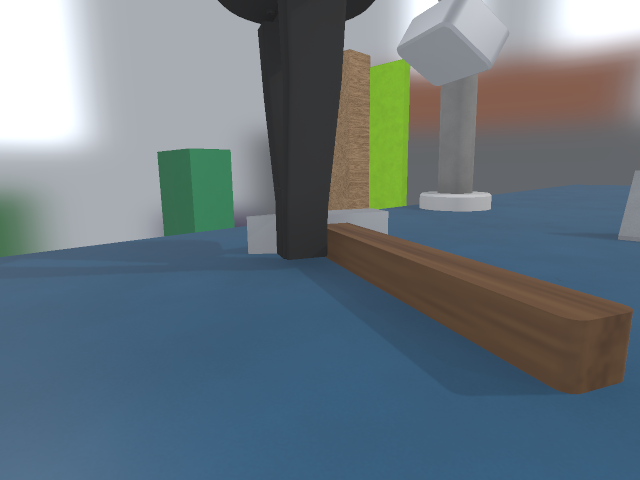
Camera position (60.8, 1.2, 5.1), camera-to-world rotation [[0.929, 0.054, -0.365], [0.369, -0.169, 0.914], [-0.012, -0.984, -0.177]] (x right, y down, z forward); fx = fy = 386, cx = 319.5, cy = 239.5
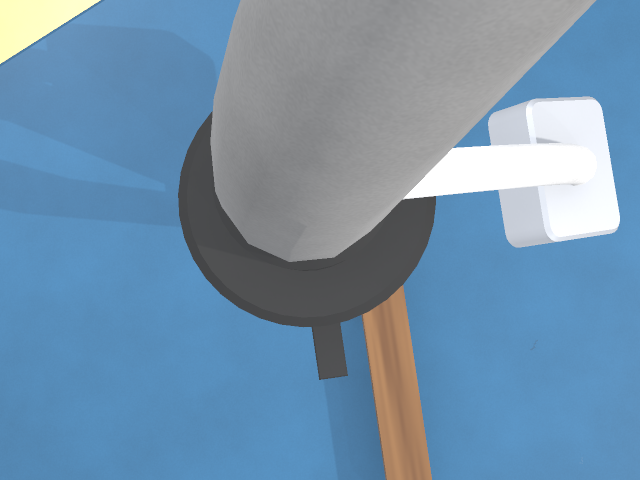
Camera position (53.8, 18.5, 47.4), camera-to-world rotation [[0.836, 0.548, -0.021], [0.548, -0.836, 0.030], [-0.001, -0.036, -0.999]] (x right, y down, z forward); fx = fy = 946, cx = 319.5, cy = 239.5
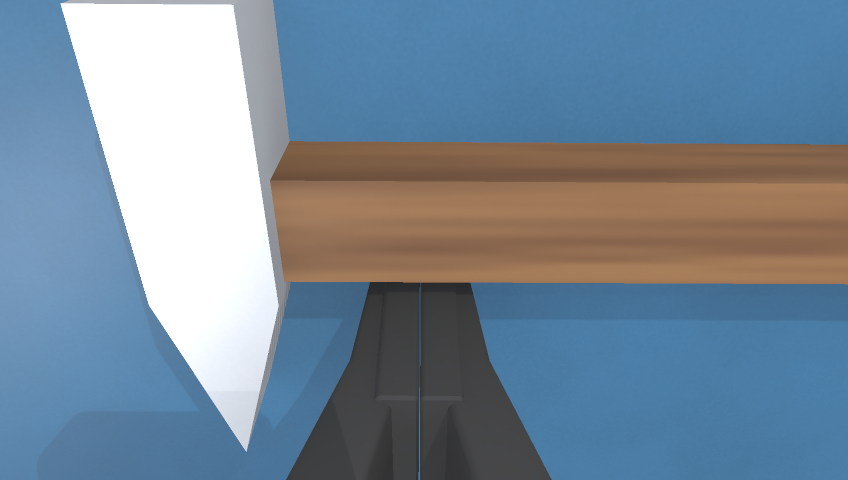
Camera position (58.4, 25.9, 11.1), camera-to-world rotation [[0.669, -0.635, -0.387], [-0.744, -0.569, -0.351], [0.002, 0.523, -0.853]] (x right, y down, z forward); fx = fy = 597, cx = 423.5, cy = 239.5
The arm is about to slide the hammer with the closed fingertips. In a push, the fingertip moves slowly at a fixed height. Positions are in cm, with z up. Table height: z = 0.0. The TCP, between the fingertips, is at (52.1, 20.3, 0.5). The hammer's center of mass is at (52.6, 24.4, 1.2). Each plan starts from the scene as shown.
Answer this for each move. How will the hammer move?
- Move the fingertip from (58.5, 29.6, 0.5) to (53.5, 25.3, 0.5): It slides along with almost no turn.
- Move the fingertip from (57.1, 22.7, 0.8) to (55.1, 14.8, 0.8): It slides, and turns clockwise by about 35° (seen from above).
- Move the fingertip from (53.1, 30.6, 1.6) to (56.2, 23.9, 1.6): It slides, and turns clockwise by about 60° (seen from above).
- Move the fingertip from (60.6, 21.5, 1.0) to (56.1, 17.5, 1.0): It slides, and turns clockwise by about 25° (seen from above).
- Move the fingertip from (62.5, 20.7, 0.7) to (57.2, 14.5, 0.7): It slides, and turns clockwise by about 25° (seen from above).
